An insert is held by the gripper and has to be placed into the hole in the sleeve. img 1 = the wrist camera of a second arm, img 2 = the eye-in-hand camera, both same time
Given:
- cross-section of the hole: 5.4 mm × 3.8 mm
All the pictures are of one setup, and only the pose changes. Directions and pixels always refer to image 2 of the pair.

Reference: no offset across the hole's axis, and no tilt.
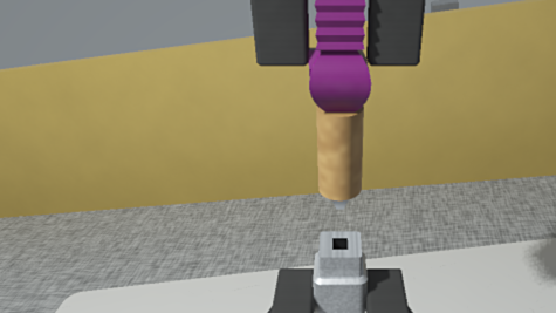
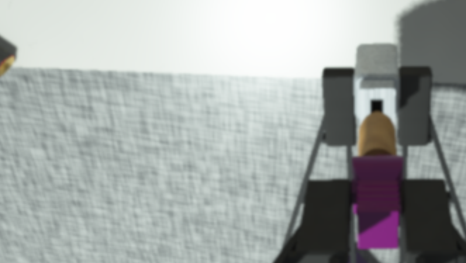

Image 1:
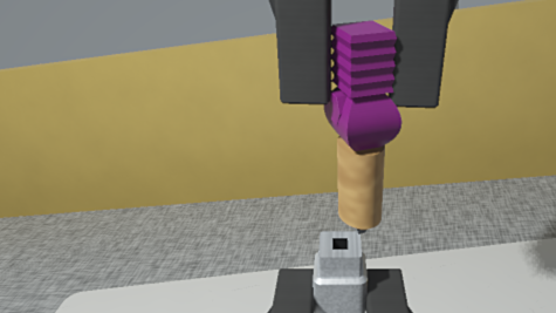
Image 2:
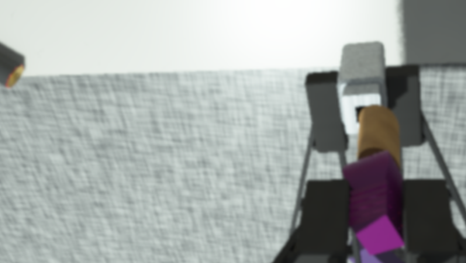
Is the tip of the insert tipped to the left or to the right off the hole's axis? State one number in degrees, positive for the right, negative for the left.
+0.4
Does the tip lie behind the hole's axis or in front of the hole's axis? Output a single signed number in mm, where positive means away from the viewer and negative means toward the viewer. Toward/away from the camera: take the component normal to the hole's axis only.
-1.9
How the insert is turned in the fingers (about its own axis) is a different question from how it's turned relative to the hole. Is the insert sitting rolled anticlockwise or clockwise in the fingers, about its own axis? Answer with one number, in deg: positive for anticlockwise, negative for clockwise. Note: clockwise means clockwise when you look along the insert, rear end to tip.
+24.3
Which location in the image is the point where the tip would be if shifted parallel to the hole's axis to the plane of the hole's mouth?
(379, 108)
